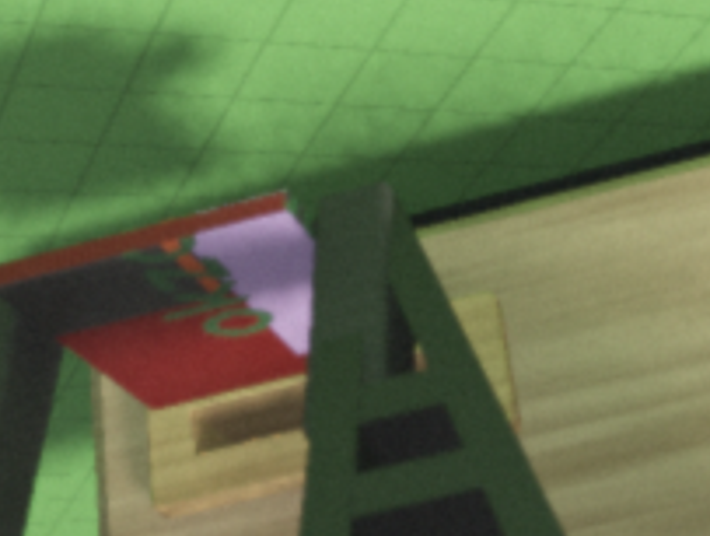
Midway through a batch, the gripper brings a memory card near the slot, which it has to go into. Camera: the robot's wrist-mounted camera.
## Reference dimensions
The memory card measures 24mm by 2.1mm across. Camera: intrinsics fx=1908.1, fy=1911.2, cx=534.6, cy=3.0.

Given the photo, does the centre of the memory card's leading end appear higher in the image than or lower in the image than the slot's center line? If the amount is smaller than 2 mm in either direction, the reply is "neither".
neither
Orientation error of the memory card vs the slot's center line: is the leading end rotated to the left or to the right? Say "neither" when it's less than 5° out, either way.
neither
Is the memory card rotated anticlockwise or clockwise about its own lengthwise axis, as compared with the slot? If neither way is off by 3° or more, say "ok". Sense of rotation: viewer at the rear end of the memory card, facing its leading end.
ok
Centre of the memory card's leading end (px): [278, 370]
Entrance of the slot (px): [323, 399]
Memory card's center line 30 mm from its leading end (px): [147, 249]
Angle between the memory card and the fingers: 64°
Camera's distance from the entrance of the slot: 18.4 cm
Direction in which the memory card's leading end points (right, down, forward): [0.22, 0.47, 0.85]
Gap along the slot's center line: 9.7 mm
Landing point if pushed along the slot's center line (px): [312, 402]
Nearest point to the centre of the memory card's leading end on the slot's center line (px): [289, 367]
